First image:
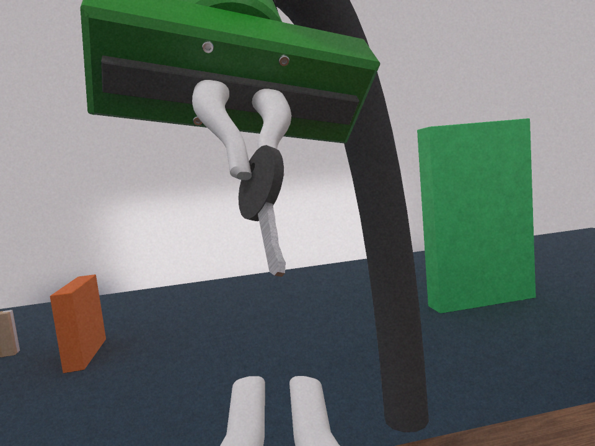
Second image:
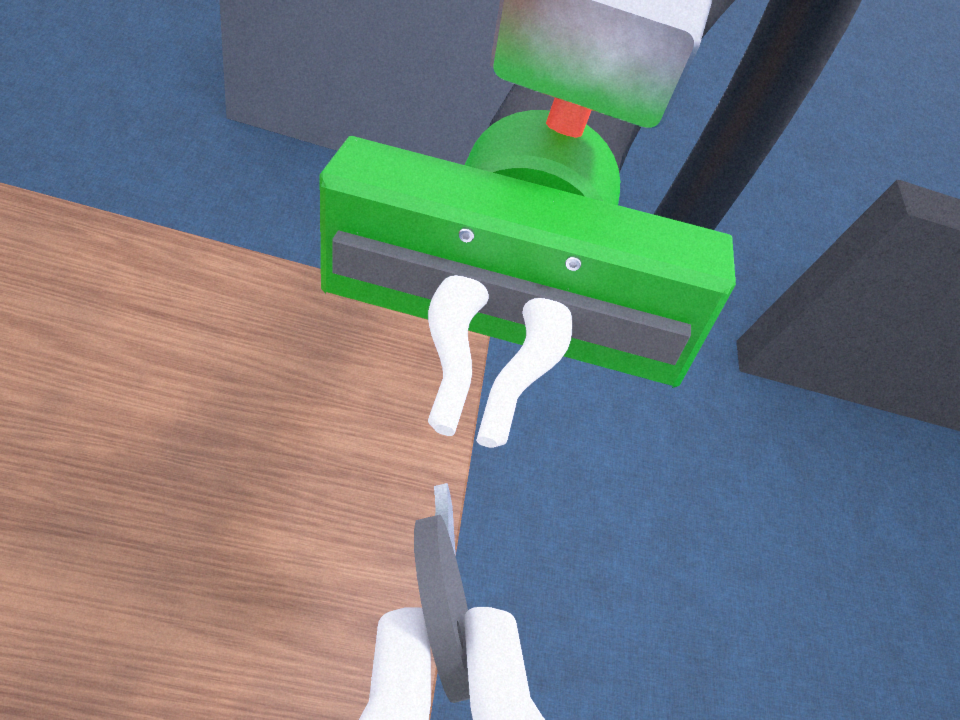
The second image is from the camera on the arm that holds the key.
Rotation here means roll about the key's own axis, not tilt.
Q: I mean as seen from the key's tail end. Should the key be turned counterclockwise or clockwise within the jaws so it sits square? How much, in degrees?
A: Clockwise, 16 deg
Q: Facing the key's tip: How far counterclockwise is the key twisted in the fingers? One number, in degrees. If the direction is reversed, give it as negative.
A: -16
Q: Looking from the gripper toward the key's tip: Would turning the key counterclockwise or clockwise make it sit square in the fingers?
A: Clockwise
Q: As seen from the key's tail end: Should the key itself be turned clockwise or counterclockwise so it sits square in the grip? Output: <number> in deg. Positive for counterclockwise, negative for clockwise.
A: -16
